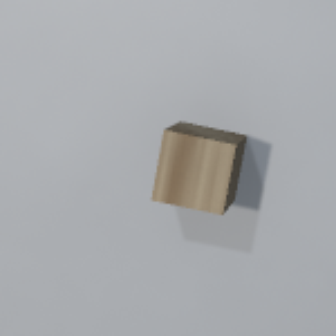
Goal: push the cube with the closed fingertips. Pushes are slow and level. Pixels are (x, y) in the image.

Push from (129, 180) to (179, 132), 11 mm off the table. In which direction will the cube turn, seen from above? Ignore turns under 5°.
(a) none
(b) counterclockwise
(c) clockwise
c
